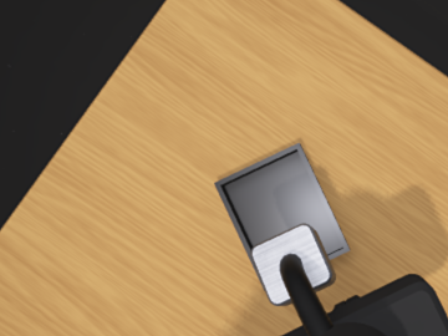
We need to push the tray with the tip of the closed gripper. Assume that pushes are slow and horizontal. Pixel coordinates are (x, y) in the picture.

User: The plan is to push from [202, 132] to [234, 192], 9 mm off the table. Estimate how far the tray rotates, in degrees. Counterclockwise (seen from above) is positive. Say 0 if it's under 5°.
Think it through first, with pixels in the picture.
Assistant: In the picture, it goes mostly down.
The center of mass is at [283, 216].
The push's line passes left of the center of mass.
Pushing down, left of the center of mass, turns it counterclockwise.
Answer: 8
